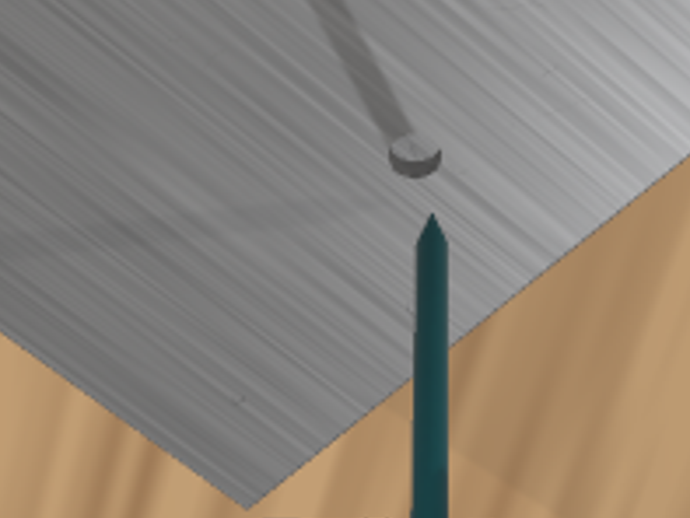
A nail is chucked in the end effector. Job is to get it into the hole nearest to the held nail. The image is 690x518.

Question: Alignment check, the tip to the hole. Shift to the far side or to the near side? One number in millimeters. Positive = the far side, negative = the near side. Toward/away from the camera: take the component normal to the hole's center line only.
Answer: -3.4
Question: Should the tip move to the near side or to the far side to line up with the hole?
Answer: near side
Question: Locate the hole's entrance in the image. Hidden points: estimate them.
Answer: x=414, y=156
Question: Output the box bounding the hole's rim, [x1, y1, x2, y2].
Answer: [388, 134, 441, 178]
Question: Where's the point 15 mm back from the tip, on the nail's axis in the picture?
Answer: x=430, y=366
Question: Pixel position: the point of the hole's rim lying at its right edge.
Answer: x=441, y=157
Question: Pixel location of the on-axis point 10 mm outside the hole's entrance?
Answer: x=412, y=249
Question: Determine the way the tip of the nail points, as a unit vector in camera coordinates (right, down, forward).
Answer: [0.02, -0.43, 0.90]
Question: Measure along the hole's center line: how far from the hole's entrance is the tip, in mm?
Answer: 2.0 mm
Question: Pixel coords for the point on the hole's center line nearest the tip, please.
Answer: x=414, y=174
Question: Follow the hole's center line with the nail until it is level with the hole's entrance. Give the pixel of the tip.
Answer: x=432, y=197
